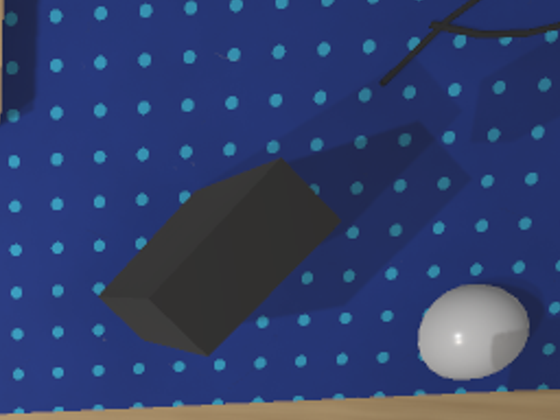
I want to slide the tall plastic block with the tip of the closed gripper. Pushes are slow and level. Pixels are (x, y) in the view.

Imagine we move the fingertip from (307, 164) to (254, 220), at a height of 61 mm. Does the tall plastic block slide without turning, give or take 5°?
Yes.
